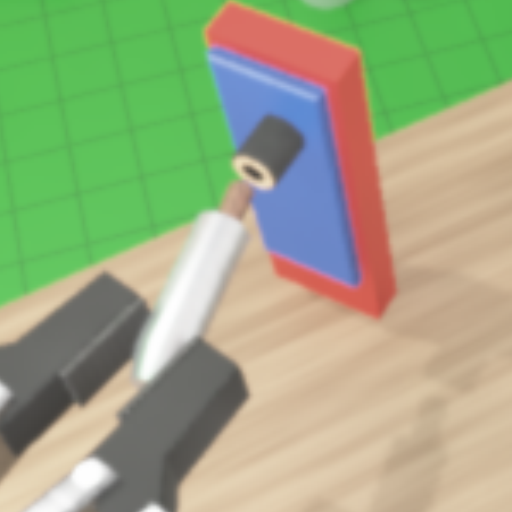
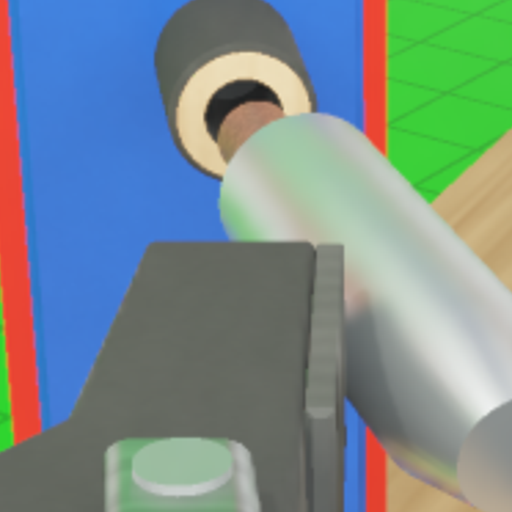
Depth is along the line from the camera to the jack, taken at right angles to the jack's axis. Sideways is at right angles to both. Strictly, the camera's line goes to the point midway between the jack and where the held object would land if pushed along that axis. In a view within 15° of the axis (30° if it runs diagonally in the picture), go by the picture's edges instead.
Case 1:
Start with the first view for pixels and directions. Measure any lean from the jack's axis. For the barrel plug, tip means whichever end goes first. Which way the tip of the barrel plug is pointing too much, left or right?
It points too much to the left.

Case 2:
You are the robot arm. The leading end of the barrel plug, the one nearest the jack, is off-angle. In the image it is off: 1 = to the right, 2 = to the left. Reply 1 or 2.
2

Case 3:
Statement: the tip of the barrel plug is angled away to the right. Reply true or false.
false
